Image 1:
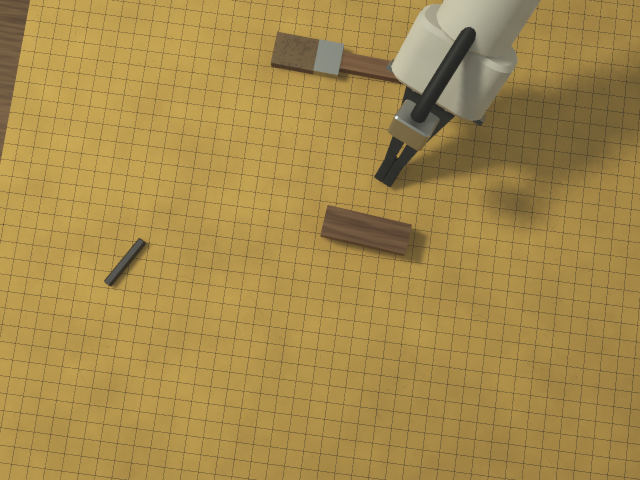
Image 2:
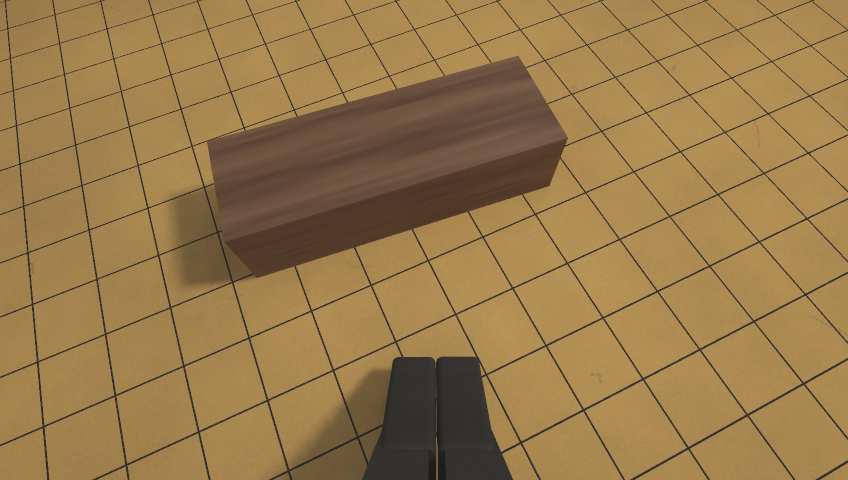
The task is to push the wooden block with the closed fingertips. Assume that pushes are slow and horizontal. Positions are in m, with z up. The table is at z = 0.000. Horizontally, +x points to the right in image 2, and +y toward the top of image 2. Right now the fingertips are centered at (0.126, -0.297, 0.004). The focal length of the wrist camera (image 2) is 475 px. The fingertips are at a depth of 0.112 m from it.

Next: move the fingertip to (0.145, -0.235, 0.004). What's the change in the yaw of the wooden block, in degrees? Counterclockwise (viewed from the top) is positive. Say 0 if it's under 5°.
21

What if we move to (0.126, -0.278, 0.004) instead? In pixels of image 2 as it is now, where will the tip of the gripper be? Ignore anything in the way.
(435, 298)

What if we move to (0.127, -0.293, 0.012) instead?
(441, 348)
